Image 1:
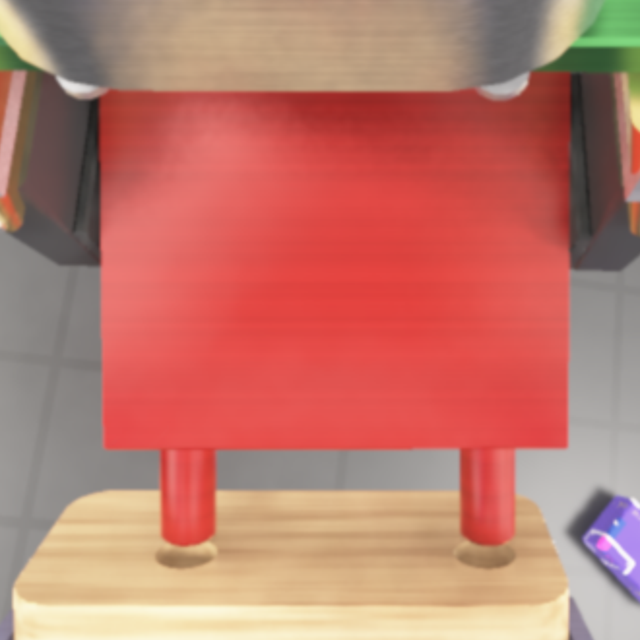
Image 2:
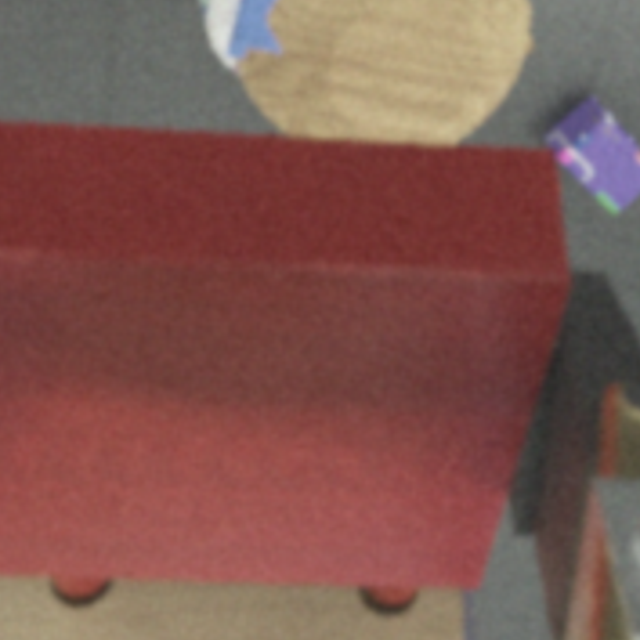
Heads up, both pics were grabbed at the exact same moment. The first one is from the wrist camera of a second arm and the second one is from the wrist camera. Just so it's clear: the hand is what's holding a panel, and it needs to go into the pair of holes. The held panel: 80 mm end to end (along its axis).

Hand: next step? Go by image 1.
It's lined up and straight, so push it straight in.
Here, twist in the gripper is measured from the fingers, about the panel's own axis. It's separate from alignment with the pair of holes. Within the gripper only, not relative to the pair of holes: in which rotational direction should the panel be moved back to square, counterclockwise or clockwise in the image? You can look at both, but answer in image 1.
Clockwise
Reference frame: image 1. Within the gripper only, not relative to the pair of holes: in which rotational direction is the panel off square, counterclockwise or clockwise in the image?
Counterclockwise
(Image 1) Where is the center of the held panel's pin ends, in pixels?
[337, 535]
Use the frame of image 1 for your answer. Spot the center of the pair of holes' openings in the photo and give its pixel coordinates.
[335, 553]
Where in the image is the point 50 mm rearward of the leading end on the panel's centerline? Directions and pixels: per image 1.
[337, 178]
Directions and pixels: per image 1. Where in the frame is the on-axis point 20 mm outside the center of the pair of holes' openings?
[335, 411]
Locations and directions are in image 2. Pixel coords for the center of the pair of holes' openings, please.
[236, 581]
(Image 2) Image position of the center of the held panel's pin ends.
[238, 572]
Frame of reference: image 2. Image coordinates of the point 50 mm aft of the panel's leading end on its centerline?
[229, 373]
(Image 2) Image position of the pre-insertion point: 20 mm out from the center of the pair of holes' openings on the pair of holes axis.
[233, 513]
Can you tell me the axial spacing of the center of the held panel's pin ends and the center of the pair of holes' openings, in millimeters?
2.6 mm
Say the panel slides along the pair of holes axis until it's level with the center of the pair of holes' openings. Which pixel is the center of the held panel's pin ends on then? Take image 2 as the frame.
[239, 581]
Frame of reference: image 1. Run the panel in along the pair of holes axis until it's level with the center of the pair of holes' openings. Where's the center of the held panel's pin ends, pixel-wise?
[337, 553]
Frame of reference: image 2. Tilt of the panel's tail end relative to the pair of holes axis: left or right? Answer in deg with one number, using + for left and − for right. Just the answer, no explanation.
0
